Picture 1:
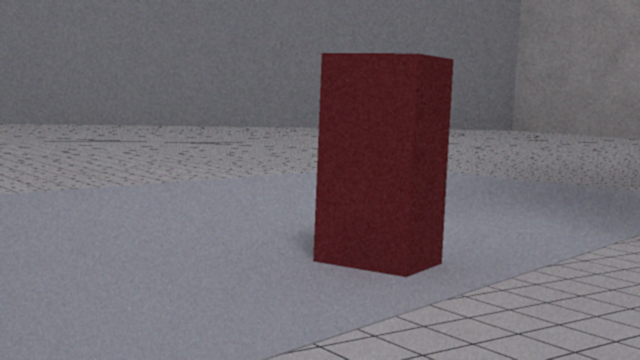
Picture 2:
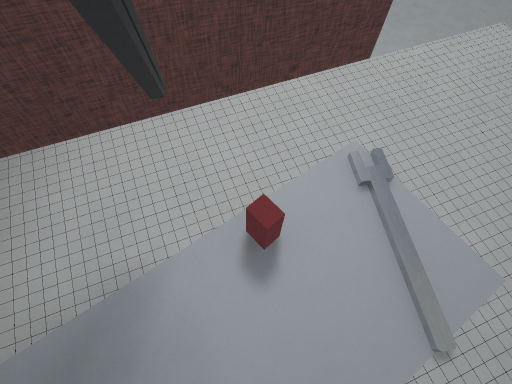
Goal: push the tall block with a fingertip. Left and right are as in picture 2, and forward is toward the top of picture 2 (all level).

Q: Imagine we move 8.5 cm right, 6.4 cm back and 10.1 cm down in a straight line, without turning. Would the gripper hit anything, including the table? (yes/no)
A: yes
